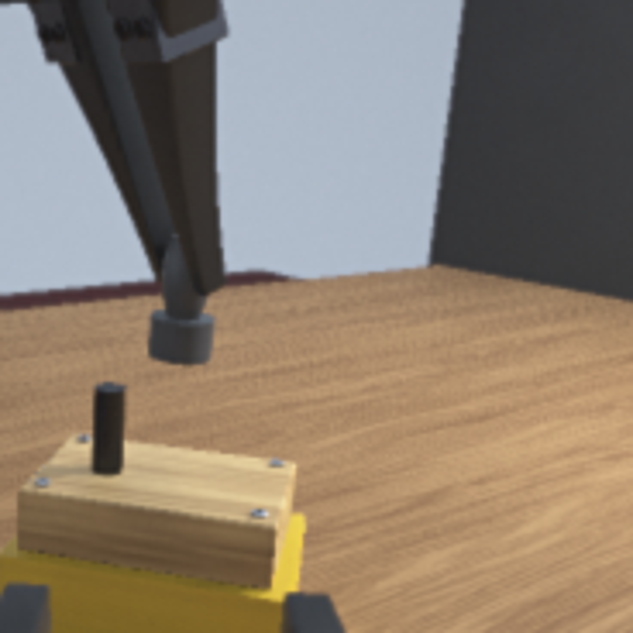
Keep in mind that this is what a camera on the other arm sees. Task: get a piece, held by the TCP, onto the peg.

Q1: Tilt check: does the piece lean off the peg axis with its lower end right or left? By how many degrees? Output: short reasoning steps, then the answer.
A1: Lower end at (179, 356)
20 mm back along its center line: (185, 291)
If it were straight, that would be at (183, 290)
The difference has a component of 2.0 px right
At about 3.41 px/mm, that's 2.0 / 3.41 = 0.6 mm
Its tail end leans asin(0.6 / 20) = 2° that way, so its lower end points left
Answer: Left, 2 degrees

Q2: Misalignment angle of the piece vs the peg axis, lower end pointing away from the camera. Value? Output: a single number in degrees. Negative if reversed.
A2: +1

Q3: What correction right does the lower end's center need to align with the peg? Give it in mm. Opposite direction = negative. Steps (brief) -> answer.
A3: Lower end at (179, 356), peg at (110, 387)
Gap along the axis ≈ 6.3 mm
Pushed straight on, it lands at (178, 376)
Its miss has a component of 67.3 px right
Scale that way ≈ 3.39 px/mm
Offset = 67.3 / 3.39 = 19.9 mm
Answer: -19.9

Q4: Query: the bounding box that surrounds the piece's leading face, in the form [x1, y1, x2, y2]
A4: [147, 347, 211, 365]

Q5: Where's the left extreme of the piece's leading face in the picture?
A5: (147, 353)

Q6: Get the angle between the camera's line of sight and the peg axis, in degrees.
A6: 74 degrees

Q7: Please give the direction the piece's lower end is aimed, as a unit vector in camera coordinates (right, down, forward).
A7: [-0.07, 0.94, 0.33]

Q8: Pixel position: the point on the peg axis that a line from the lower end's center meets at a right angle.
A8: (111, 366)
